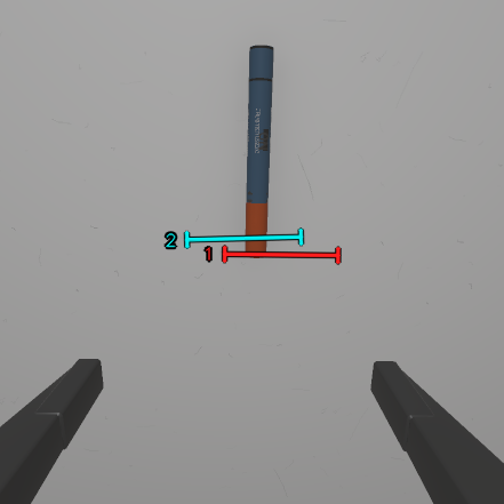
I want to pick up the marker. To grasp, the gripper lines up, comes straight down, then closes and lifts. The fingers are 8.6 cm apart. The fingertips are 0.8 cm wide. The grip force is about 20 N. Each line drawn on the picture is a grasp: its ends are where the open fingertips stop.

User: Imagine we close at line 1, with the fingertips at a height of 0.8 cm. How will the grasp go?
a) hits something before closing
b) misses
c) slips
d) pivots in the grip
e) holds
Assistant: e
